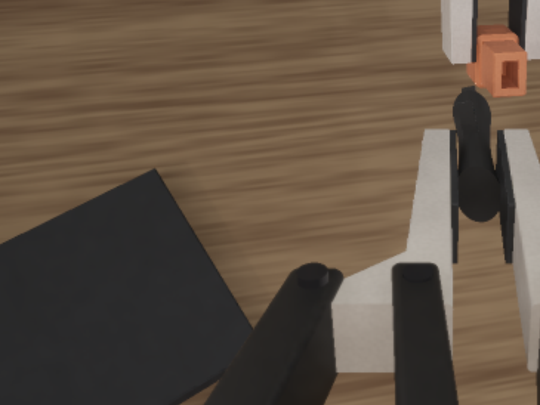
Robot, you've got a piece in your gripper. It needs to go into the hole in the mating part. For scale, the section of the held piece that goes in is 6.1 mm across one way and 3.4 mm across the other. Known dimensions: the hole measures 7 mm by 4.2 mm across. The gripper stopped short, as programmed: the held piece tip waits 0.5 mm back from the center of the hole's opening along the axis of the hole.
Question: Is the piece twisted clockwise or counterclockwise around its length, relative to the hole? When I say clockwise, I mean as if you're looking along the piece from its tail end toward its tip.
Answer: Counterclockwise
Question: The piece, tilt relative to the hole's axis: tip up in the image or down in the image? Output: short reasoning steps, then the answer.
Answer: Tip at (470, 97)
50 mm back along its center line: (478, 192)
If it were straight, that would be at (529, 177)
The difference has a component of 13.0 px down in the image
At about 4.63 px/mm, that's 13.0 / 4.63 = 2.8 mm
Its tail end leans asin(2.8 / 50) = 3° that way, so its tip points up in the image
So: Up
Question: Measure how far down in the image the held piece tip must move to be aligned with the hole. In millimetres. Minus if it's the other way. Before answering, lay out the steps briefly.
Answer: Tip at (470, 97), hole at (510, 75)
Gap along the axis ≈ 0.5 mm
Pushed straight in, it lands at (470, 96)
Its miss has a component of 18.8 px down in the image
Scale that way ≈ 3.81 px/mm
Offset = 18.8 / 3.81 = 4.9 mm
So: -4.9
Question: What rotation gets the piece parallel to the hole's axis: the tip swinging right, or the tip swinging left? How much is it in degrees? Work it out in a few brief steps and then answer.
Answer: Tip at (470, 97)
50 mm back along its center line: (478, 192)
If it were straight, that would be at (529, 177)
The difference has a component of 49.7 px left
At about 4.94 px/mm, that's 49.7 / 4.94 = 10.1 mm
Its tail end leans asin(10.1 / 50) = 12° that way, so its tip points right
So: Left, 12°
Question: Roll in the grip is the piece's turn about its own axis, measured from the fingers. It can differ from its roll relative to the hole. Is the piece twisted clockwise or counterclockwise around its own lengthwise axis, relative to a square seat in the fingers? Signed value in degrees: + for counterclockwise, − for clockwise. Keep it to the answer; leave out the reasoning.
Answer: +13
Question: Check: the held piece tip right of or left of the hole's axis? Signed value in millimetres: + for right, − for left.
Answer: -10.3
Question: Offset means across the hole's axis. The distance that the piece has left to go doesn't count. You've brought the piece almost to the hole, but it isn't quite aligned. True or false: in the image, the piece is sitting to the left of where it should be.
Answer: True
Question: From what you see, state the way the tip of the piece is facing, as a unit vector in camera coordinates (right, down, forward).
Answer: [-0.02, -0.47, 0.88]
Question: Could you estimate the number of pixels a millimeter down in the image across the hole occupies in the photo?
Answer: 3.8
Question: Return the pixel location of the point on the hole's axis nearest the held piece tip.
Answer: (510, 75)
